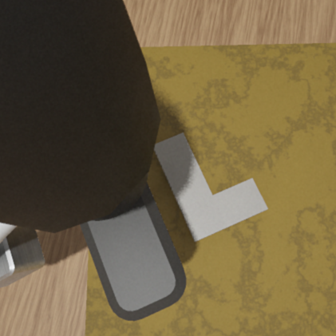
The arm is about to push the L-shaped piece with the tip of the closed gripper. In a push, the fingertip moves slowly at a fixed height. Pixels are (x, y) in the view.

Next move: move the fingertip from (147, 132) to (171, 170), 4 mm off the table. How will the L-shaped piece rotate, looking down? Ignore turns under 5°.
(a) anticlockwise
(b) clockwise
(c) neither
a
